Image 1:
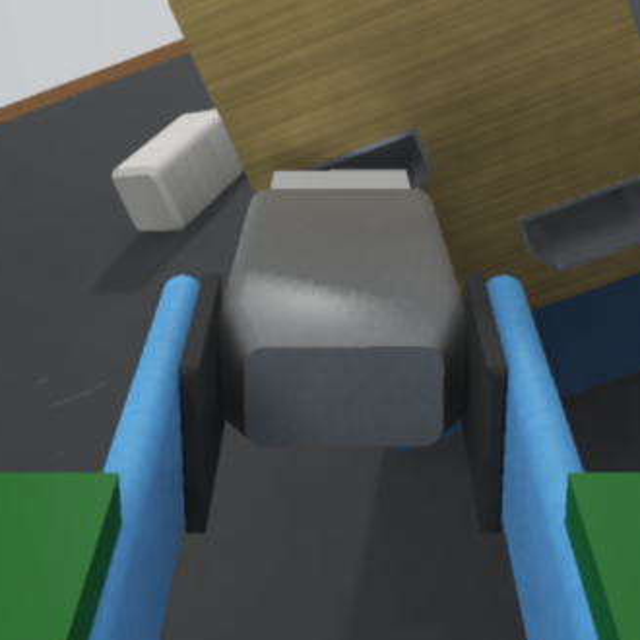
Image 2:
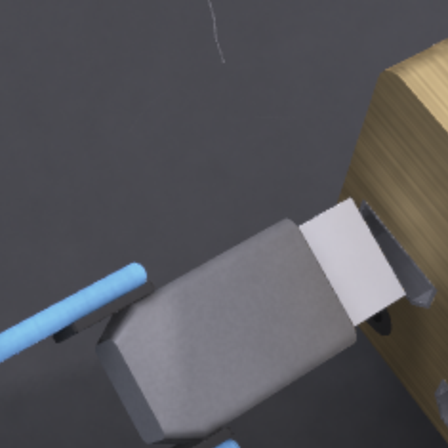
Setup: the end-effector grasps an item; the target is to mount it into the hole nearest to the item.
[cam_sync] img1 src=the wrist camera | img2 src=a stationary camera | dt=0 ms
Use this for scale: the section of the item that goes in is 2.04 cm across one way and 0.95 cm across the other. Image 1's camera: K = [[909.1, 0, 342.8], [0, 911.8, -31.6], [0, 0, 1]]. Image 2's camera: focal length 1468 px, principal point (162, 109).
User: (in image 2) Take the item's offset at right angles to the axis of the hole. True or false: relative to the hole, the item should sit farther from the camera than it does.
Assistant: False

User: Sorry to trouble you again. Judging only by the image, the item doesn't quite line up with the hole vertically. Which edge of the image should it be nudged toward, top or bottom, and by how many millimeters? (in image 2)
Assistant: Bottom, 3.7 mm

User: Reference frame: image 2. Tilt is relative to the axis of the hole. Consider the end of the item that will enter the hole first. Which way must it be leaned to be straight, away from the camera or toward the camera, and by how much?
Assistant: Toward the camera, 8°

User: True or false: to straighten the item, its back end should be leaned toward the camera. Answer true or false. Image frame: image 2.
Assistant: false

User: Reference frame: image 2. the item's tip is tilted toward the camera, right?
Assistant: no

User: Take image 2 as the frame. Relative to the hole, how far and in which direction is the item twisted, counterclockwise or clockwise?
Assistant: It's twisted 22° clockwise.

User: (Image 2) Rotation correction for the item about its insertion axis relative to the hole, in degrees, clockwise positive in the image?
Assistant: -22

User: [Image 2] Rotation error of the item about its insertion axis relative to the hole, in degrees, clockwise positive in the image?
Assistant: +22
